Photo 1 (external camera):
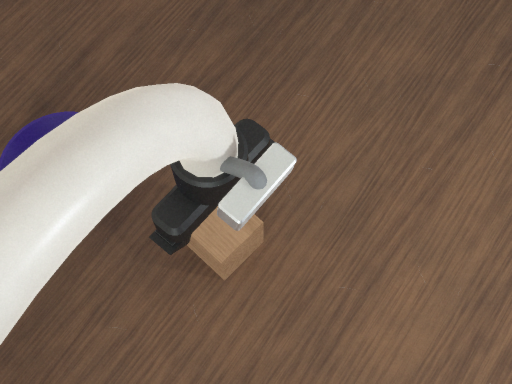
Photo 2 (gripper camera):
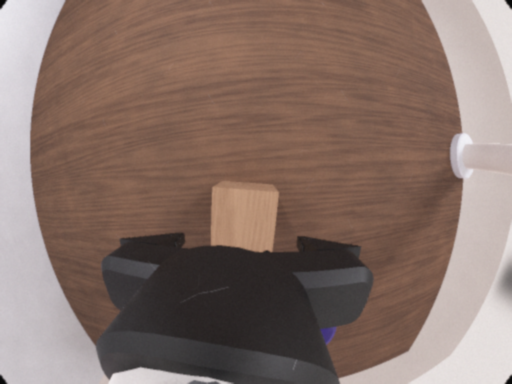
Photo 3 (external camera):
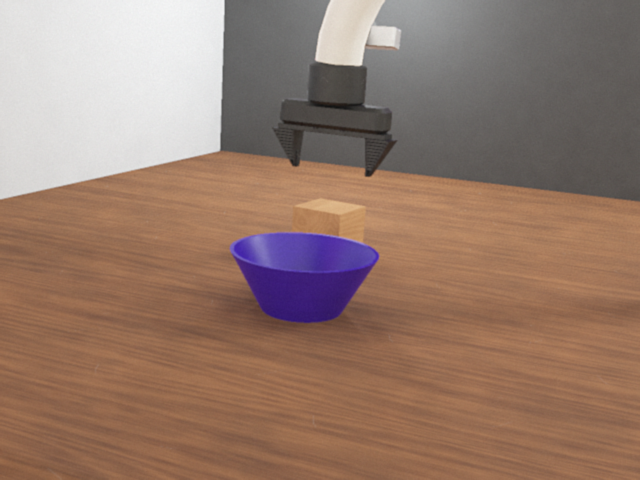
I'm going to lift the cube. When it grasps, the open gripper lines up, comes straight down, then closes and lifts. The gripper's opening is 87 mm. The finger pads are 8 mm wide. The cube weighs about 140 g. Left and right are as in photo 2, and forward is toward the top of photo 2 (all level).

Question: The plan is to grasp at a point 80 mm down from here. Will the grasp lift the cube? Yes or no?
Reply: Yes
